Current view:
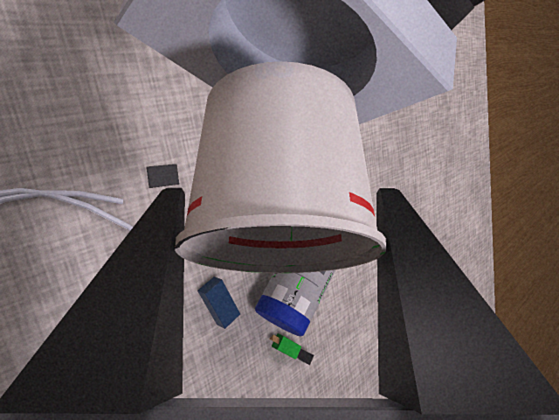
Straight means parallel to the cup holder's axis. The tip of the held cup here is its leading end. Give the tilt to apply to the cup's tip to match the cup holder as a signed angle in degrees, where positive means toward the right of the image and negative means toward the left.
+12°
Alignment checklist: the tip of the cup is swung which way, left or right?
left
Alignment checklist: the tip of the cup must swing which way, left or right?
right
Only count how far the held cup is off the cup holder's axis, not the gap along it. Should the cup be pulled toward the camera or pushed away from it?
pulled
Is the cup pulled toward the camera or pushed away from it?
pushed
